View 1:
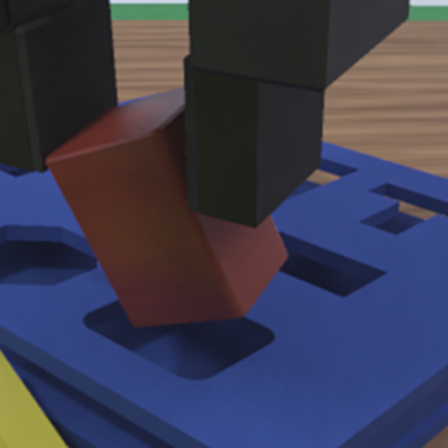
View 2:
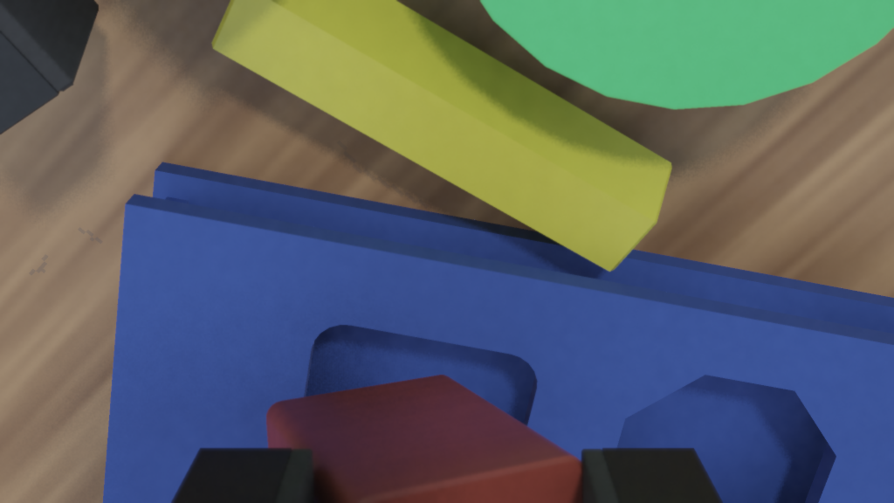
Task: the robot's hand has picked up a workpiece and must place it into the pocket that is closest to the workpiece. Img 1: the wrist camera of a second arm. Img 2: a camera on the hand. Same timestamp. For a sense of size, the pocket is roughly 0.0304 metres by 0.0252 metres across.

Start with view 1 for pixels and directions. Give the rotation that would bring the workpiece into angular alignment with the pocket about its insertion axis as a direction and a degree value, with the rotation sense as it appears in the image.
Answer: clockwise 11 deg
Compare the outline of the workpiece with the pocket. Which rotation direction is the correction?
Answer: Clockwise
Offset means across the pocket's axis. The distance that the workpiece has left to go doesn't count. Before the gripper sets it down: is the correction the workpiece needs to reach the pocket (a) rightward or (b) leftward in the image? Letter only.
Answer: b
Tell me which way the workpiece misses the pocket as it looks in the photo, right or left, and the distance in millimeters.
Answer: Right, 5.3 millimeters
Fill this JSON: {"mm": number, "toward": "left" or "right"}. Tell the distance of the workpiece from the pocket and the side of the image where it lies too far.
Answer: {"mm": 5.3, "toward": "right"}
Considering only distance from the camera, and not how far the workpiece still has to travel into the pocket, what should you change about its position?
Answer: Move it farther from the camera
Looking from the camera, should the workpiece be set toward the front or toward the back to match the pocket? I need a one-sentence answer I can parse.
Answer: It should be set toward the back.
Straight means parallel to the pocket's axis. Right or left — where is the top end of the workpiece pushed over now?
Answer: It is pushed over to the left.
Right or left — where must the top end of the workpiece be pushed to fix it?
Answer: It must be pushed to the right.
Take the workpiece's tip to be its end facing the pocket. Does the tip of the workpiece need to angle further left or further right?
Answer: Further left
